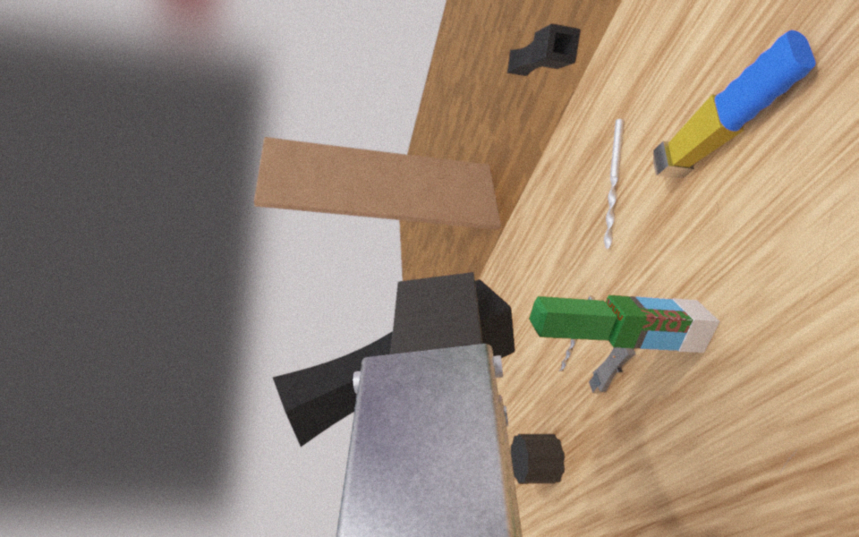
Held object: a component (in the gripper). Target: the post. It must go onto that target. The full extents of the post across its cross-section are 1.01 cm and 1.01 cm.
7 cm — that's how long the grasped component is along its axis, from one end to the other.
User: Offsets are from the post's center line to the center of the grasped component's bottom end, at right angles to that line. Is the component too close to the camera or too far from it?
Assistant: Too close
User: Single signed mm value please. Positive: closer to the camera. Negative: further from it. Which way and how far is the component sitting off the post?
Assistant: 6.1
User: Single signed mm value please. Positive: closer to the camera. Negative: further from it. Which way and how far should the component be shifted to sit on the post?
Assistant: -6.1
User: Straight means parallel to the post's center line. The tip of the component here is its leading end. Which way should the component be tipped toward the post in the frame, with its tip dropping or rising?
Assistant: dropping
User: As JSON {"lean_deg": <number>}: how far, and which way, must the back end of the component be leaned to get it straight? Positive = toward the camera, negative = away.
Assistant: {"lean_deg": -4}
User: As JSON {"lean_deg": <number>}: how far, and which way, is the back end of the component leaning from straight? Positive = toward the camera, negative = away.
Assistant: {"lean_deg": 4}
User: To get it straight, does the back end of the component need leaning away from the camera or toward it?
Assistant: Away from the camera
